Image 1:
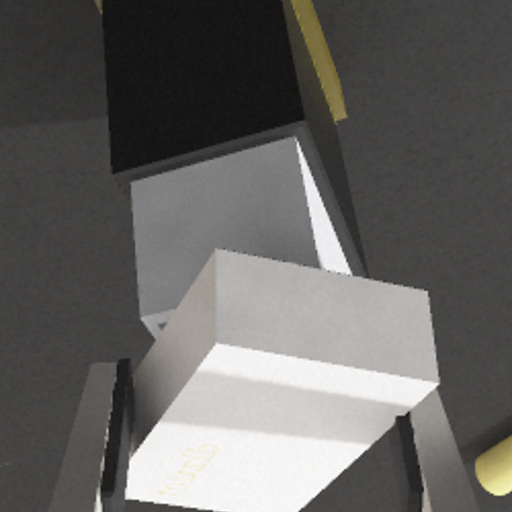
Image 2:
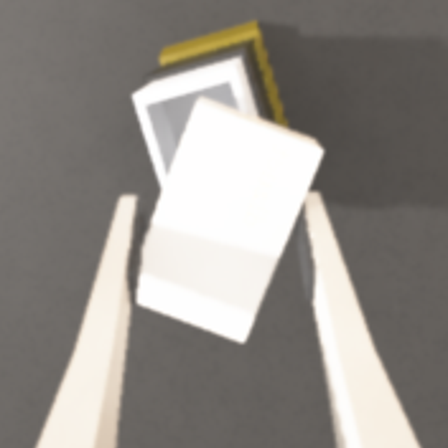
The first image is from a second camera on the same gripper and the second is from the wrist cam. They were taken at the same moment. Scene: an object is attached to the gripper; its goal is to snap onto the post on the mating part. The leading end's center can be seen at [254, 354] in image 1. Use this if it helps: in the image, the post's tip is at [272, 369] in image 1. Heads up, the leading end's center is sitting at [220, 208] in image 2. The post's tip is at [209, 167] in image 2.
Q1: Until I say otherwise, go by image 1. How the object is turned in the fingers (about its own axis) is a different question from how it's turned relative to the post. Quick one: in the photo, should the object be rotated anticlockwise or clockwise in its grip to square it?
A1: It should be rotated anticlockwise in its grip.

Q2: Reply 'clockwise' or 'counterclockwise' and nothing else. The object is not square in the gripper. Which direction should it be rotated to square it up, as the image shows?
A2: counterclockwise

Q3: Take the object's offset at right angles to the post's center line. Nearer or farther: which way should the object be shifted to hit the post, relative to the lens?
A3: Farther

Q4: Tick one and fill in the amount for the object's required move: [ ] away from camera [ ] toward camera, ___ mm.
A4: Away from camera, 9.7 mm

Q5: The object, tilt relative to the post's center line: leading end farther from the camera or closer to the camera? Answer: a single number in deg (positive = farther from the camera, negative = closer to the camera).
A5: -1

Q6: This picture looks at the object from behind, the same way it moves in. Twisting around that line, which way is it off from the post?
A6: Clockwise.

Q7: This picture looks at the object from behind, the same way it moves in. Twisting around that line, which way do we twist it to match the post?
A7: Counterclockwise.

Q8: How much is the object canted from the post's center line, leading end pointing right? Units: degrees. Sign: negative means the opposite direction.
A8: +6

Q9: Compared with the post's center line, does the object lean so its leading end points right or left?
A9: Right
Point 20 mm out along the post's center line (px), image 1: [291, 497]
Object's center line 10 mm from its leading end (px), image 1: [256, 420]
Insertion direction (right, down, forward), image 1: [-0.10, -0.78, 0.62]
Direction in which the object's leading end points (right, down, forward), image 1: [0.00, -0.80, 0.60]
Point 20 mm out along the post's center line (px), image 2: [199, 190]
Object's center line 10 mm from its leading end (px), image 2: [221, 220]
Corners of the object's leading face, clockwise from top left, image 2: [199, 96], [313, 139], [241, 316], [130, 275]
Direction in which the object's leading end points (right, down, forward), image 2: [0.03, -0.12, 0.99]
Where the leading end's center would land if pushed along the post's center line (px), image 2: [221, 204]
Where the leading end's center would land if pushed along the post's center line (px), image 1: [252, 337]
